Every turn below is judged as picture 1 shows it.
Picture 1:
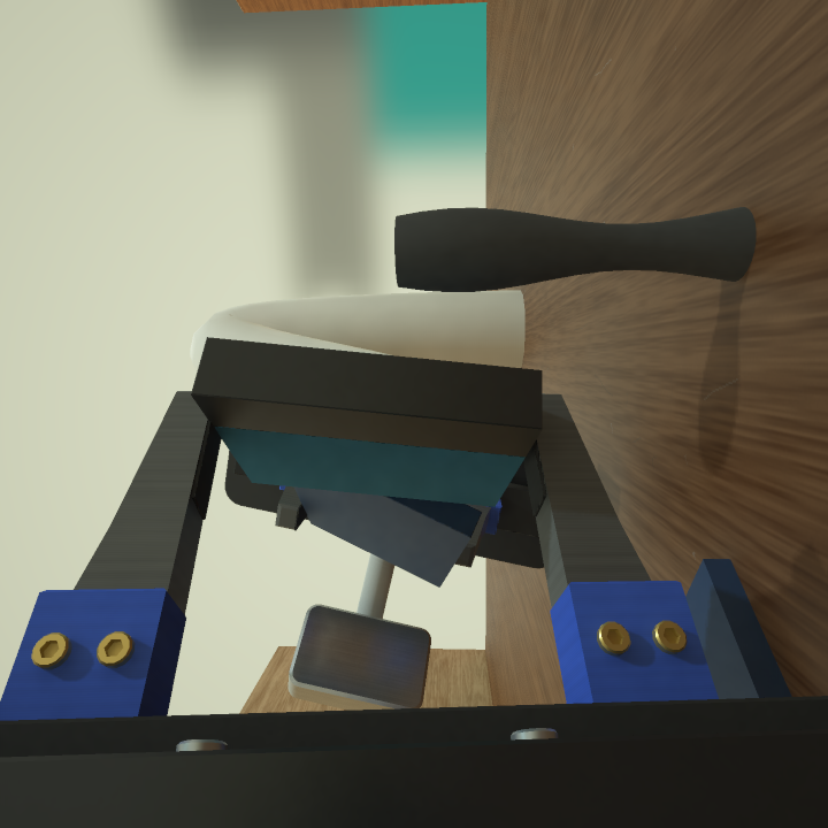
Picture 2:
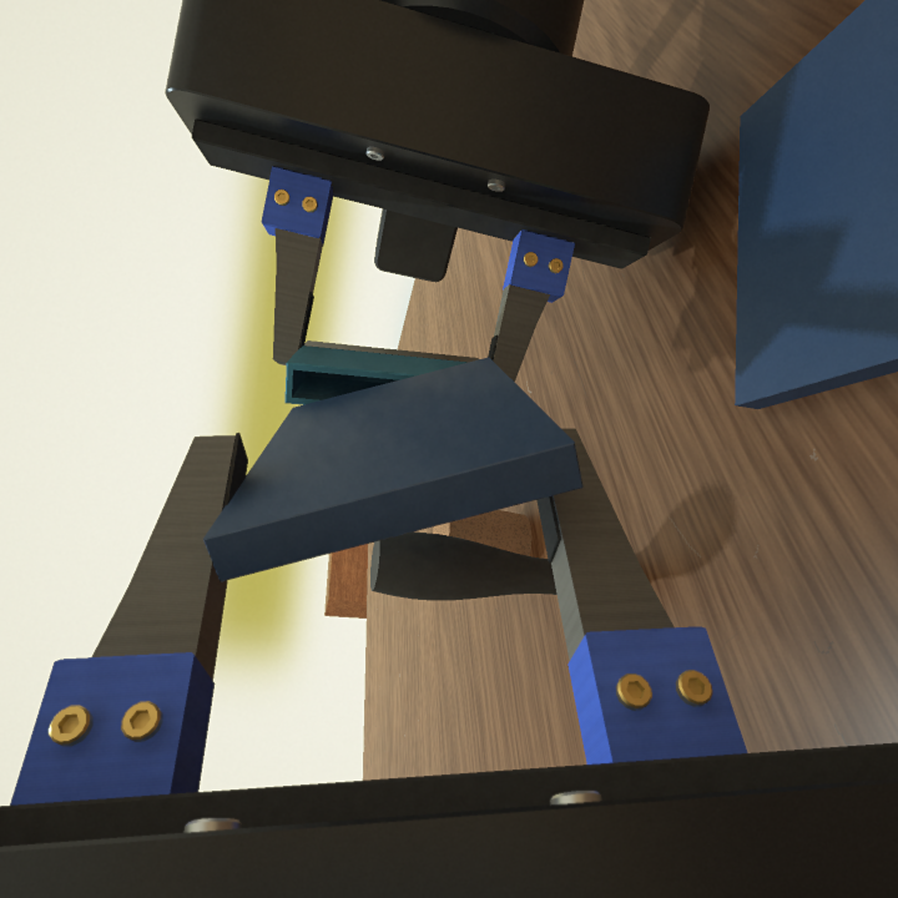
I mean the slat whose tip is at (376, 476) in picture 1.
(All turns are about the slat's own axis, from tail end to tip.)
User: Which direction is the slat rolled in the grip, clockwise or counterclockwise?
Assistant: clockwise
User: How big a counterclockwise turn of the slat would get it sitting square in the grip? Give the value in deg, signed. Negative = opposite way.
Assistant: 14
